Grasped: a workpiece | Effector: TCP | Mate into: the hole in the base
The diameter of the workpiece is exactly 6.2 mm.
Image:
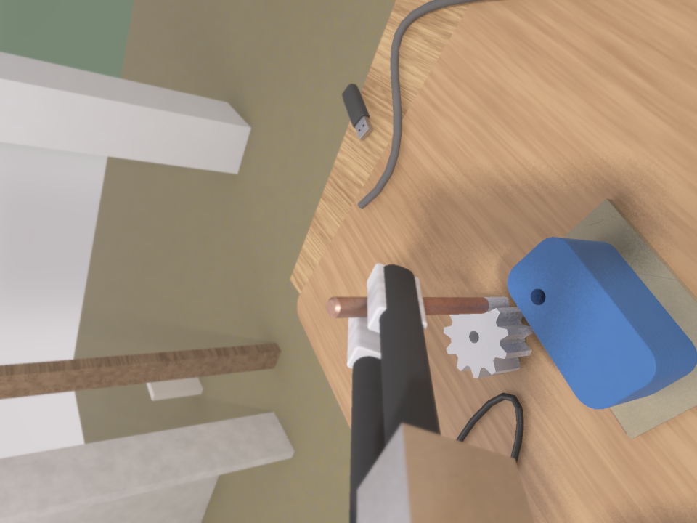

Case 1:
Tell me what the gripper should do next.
Swing the workpiece's tail end 3 deg to the far side, pivoting on its tip. Shift the workpiece 3 mm toward the top of the picture and 1 mm to the far side. Then guide it straight in.
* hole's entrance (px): (538, 296)
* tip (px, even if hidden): (483, 305)
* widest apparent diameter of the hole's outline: 17 px
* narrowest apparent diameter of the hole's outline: 15 px
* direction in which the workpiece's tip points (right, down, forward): [0.76, 0.04, 0.64]
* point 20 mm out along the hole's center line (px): (509, 297)
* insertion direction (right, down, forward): [0.80, 0.02, 0.61]
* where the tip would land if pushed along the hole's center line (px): (540, 302)
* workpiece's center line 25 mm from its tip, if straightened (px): (437, 307)
